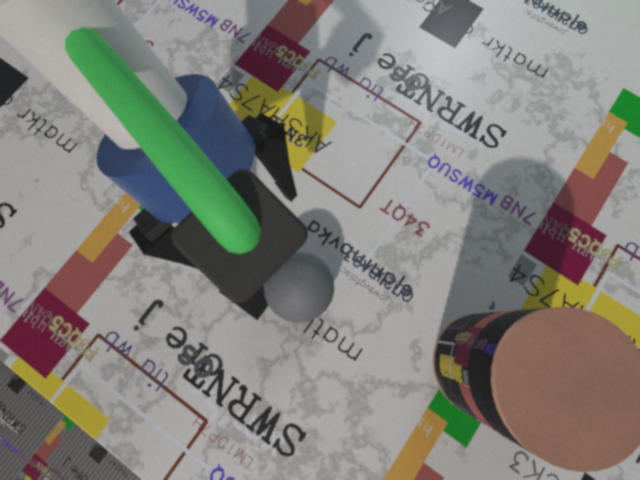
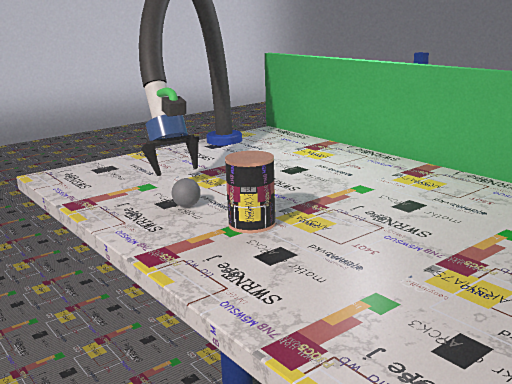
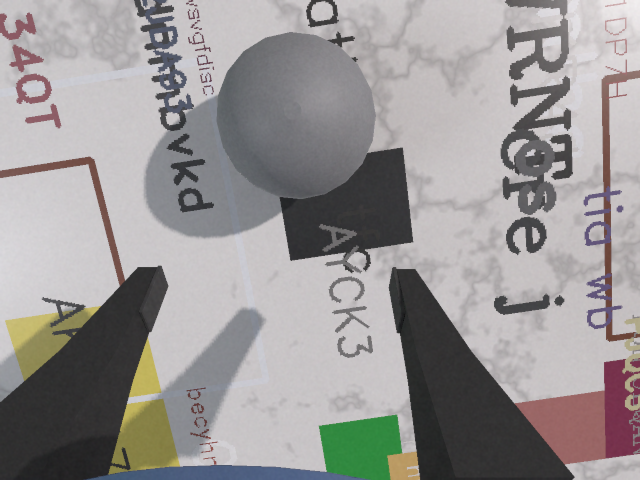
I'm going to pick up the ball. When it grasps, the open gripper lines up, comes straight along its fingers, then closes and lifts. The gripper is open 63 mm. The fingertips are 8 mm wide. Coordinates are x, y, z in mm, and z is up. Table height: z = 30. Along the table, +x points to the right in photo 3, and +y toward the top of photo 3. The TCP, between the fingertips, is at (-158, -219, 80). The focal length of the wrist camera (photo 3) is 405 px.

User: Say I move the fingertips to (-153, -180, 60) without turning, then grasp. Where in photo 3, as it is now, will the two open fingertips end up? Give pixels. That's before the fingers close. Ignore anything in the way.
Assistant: (194, 135) and (398, 137)

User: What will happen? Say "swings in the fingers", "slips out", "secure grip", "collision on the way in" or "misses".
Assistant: secure grip
